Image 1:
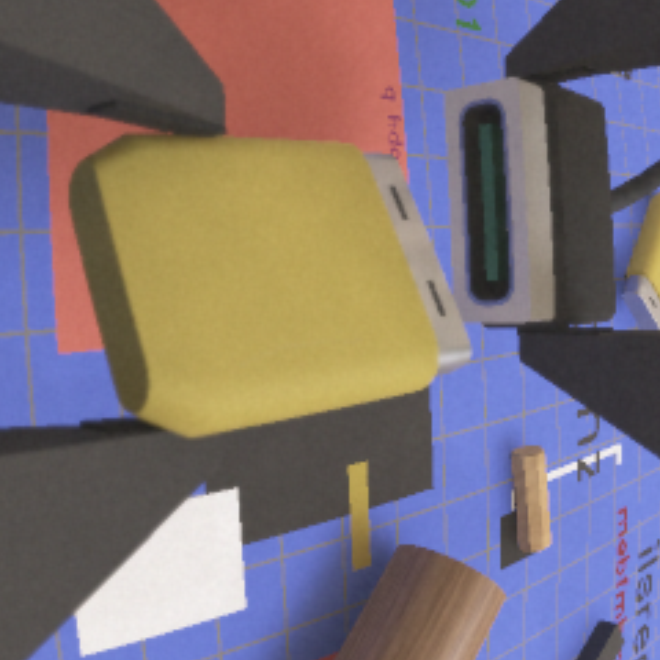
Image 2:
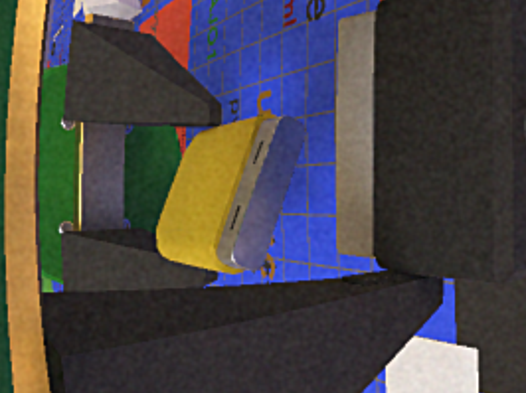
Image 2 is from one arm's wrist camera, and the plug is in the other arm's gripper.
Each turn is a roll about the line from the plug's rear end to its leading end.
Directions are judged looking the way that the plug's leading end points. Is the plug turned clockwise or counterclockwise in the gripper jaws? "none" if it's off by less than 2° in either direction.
Counterclockwise

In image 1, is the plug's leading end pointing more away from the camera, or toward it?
Away

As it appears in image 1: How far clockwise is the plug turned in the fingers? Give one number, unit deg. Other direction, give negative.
-23
